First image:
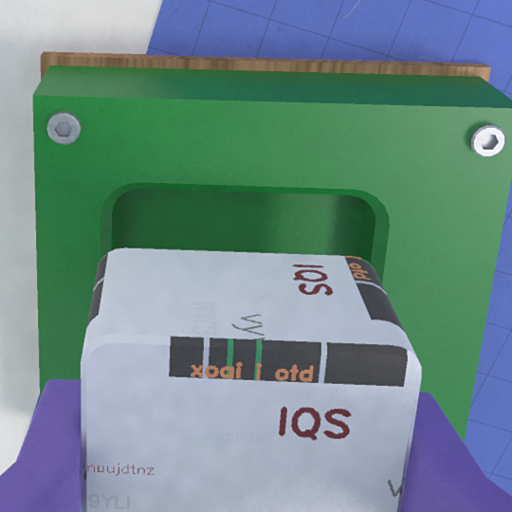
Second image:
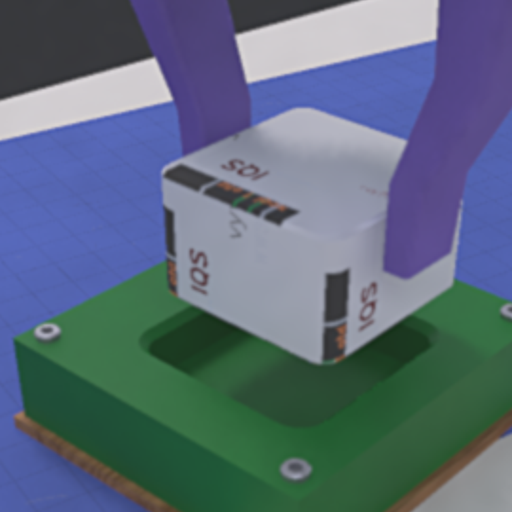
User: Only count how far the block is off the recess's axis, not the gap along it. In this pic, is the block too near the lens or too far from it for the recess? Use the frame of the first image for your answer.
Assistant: Too far
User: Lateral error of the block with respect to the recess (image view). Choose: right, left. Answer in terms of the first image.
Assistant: Left
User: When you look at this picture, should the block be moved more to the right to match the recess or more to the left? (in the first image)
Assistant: right
